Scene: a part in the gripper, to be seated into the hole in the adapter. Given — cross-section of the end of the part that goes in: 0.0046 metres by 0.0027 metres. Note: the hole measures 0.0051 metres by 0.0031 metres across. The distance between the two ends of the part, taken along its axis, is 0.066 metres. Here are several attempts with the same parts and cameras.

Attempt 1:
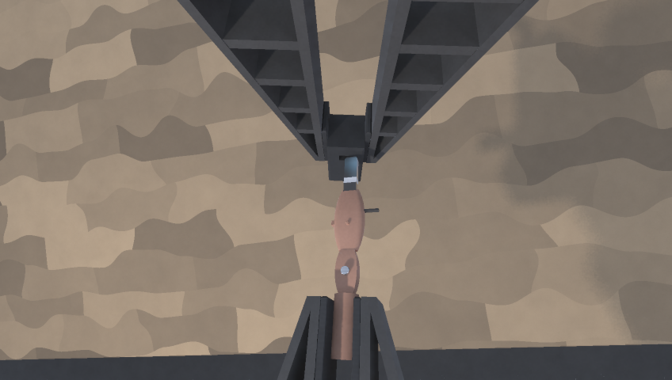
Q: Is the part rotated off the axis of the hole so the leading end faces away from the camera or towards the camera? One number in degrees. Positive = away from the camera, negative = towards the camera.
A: 0

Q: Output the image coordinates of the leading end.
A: [351, 158]

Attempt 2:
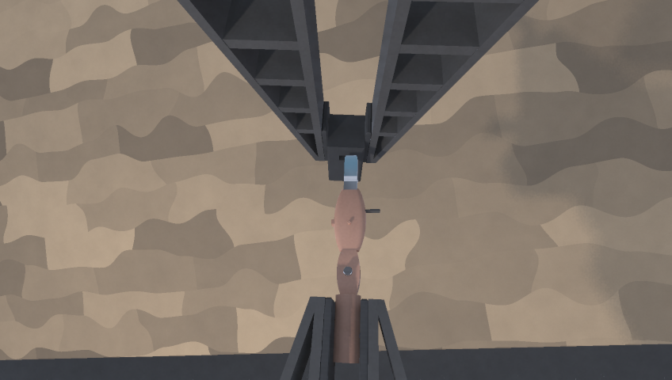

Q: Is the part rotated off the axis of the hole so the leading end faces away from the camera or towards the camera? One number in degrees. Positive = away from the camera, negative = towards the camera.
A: 0

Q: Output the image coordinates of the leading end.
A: [351, 157]

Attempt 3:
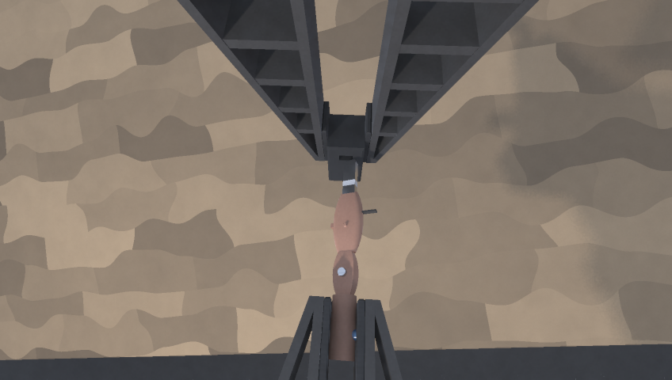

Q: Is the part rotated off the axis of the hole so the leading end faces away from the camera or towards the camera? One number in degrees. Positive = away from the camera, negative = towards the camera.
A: +1

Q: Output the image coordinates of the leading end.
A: [351, 161]

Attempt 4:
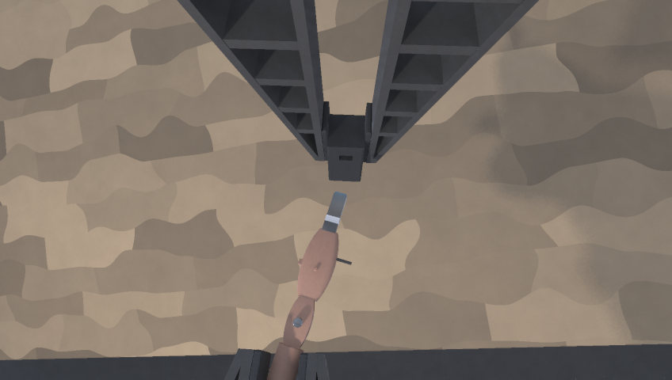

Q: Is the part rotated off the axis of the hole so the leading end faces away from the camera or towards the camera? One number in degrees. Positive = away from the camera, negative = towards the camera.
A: -4

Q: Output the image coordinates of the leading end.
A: [341, 193]

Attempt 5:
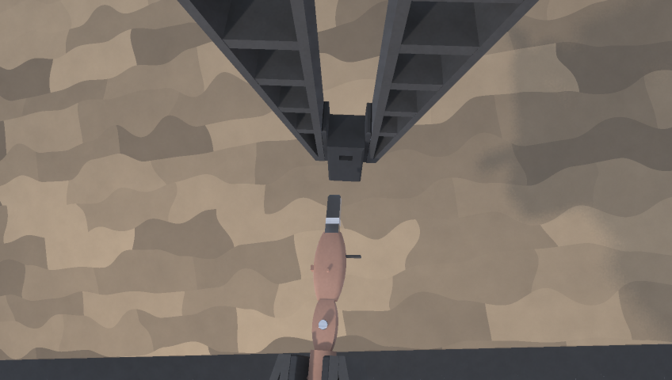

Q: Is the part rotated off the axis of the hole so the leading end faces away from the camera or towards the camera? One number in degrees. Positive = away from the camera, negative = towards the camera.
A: 0

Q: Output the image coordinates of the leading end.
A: [335, 196]

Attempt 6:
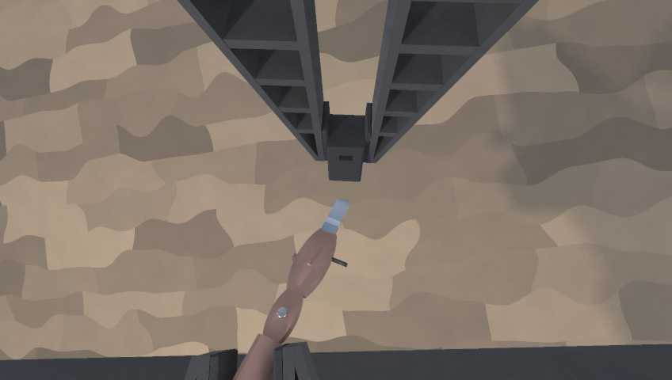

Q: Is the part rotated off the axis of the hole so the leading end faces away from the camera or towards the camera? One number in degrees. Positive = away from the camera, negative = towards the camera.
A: +13

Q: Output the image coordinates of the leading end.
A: [343, 201]

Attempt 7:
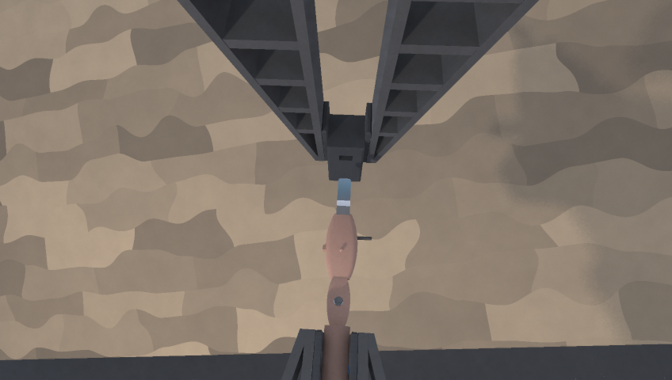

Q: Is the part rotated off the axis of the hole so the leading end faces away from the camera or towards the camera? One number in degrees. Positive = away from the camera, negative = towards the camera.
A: 0

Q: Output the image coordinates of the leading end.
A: [344, 180]
